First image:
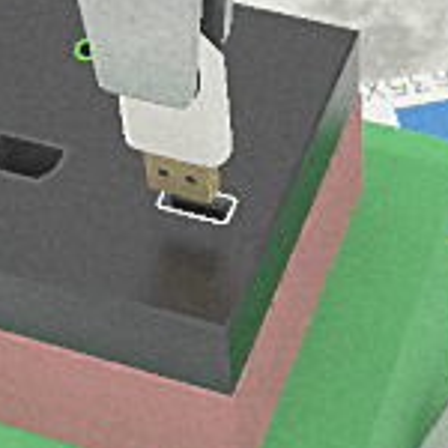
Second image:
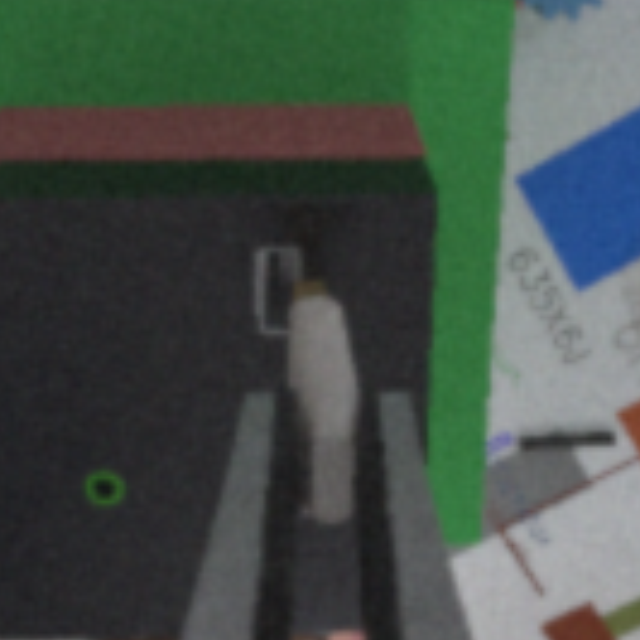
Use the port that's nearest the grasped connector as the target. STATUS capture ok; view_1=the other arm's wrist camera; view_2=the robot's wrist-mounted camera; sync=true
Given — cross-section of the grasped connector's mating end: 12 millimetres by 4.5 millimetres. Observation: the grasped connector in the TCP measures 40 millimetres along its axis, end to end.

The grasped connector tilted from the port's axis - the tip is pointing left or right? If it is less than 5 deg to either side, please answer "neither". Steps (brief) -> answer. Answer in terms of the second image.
Tip at (309, 319)
30 mm back along its center line: (325, 429)
If it were straight, that would be at (314, 430)
The difference has a component of 10.8 px right
At about 8.29 px/mm, that's 10.8 / 8.29 = 1.3 mm
Its rear end leans asin(1.3 / 30) = 2° that way, so its tip points left
Answer: neither

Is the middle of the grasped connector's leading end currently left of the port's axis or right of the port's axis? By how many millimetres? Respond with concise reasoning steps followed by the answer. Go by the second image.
Tip at (309, 319), port at (279, 291)
Gap along the axis ≈ 9.5 mm
Pushed straight in, it lands at (307, 291)
Its miss has a component of 28.6 px right
Scale that way ≈ 6.55 px/mm
Offset = 28.6 / 6.55 = 4.4 mm
Answer: Right, 4.4 mm

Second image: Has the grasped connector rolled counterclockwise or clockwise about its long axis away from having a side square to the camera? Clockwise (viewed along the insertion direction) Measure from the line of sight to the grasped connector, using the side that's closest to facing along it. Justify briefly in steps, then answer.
Across its tip, its midline runs from (293, 319) to (324, 318)
Square to the camera, that would run from (293, 321) to (324, 316)
So it's rolled about 7° clockwise
Answer: Clockwise

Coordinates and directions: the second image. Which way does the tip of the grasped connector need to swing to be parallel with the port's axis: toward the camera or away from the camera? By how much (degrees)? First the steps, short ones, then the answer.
Tip at (309, 319)
30 mm back along its center line: (325, 429)
If it were straight, that would be at (314, 430)
The difference has a component of 0.0 px away from the camera
At about 7.18 px/mm, that's 0.0 / 7.18 = 0.0 mm
Its rear end leans asin(0.0 / 30) = 0° that way
Answer: 0 deg
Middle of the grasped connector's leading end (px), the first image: (184, 186)
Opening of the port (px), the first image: (196, 202)
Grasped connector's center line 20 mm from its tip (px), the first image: (175, 113)
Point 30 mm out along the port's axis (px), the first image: (186, 89)
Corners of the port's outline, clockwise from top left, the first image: (170, 183), (234, 200), (224, 222), (158, 205)
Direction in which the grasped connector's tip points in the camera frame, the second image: [-0.08, -0.39, 0.92]
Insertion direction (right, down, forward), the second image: [-0.04, -0.40, 0.92]
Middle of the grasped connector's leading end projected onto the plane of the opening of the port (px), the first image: (187, 221)

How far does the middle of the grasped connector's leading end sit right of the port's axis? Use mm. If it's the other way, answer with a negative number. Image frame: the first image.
-2.0
